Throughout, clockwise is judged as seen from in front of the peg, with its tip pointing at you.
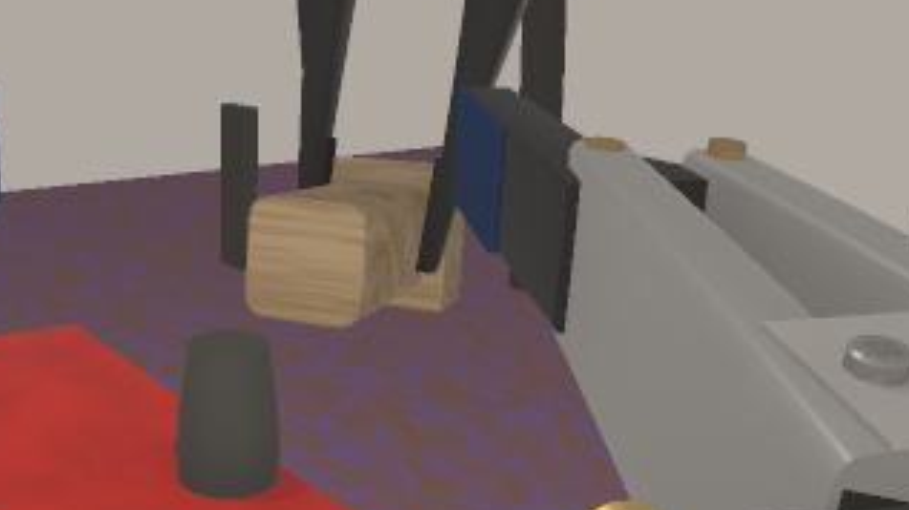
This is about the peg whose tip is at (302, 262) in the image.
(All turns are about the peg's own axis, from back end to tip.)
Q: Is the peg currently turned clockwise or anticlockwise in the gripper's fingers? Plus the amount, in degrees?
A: 6° anticlockwise
